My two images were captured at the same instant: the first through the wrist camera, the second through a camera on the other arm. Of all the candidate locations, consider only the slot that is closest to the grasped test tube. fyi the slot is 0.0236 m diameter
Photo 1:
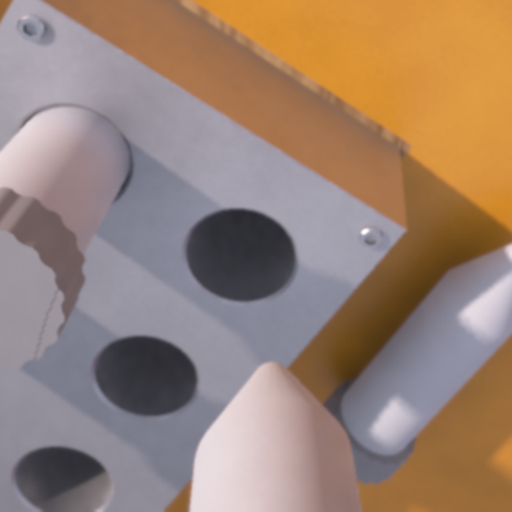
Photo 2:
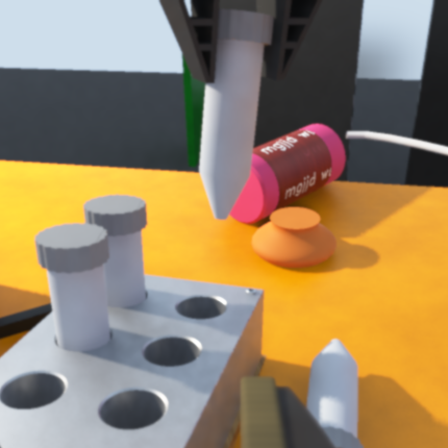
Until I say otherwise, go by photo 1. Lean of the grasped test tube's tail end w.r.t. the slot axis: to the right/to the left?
right
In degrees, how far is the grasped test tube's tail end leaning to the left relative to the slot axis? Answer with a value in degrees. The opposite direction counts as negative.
-6
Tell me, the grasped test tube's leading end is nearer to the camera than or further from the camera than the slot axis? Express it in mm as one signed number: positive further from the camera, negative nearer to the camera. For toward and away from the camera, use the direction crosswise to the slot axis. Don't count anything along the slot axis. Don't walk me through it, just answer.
-6.5
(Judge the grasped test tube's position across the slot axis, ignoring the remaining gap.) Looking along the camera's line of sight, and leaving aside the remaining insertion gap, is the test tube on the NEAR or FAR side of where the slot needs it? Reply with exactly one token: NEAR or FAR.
NEAR
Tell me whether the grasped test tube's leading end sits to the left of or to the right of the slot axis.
right
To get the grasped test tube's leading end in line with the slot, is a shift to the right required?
no
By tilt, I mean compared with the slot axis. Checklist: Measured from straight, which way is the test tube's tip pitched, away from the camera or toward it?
The tip is pitched 6° away from the camera.
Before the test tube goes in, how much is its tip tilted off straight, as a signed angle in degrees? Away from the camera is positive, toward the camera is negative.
+6°
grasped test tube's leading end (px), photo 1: (272, 376)
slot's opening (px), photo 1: (240, 258)
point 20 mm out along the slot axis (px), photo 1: (226, 317)
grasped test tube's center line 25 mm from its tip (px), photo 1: (275, 489)
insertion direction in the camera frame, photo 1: [0.00, -0.39, 0.92]
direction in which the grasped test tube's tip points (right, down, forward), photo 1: [-0.12, -0.31, 0.94]
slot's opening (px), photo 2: (201, 306)
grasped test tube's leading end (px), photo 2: (220, 218)
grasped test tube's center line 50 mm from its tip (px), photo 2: (231, 102)
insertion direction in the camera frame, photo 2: [-0.01, 0.88, 0.48]
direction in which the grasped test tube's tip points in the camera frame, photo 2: [-0.09, 0.93, 0.37]
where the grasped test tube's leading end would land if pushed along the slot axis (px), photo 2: (220, 299)
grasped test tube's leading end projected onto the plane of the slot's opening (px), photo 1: (292, 241)
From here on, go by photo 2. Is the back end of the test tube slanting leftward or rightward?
It slants rightward.
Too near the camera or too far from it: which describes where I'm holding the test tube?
Too far from it.
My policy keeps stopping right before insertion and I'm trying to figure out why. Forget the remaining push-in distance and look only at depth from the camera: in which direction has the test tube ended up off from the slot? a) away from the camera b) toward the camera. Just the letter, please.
a
